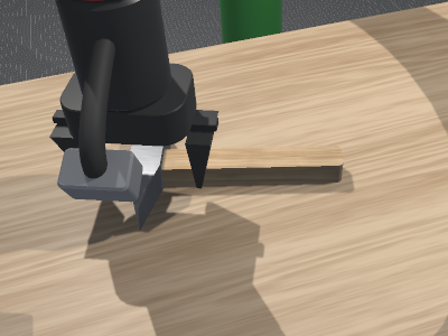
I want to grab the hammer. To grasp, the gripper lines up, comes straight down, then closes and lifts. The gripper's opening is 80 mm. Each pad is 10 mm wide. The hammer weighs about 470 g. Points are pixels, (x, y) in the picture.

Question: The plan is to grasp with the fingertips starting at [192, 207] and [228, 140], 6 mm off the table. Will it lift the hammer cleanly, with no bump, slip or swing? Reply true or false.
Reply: false
